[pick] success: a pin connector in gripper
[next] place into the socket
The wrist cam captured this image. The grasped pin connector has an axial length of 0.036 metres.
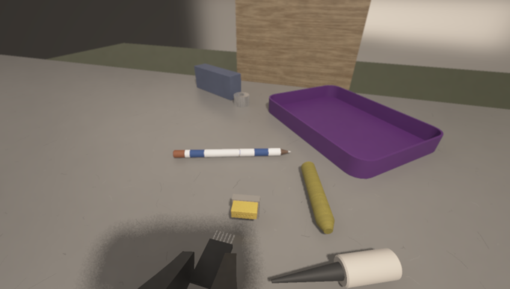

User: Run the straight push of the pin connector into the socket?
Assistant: No. Swing the pin connector's tail end 10 degrees right, pivoting on its tip. Move the pin connector 10.6 mm right and 6.1 mm farther from the camera. Then slide it straight in.
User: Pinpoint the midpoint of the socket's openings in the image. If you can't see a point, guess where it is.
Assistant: (243, 215)
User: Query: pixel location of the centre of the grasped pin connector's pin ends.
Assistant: (225, 233)
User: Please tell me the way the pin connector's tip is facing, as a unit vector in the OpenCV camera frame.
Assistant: [0.27, -0.52, 0.81]
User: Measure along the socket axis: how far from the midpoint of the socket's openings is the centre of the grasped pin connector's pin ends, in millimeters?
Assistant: 22.7 mm
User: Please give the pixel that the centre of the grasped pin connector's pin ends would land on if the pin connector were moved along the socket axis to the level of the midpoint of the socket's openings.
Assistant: (231, 207)
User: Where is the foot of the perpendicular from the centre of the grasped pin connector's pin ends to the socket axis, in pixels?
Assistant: (239, 241)
